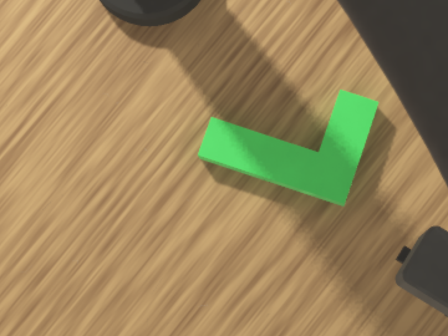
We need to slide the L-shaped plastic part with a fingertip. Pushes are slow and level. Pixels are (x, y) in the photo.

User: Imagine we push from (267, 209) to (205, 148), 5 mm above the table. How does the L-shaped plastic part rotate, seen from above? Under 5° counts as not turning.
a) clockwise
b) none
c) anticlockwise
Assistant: a
